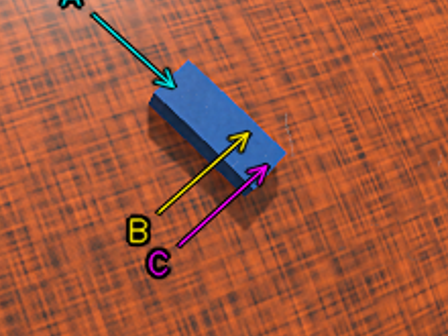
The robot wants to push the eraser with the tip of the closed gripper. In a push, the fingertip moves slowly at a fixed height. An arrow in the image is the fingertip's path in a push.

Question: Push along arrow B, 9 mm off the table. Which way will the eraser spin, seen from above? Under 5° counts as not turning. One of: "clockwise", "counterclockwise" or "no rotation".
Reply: counterclockwise
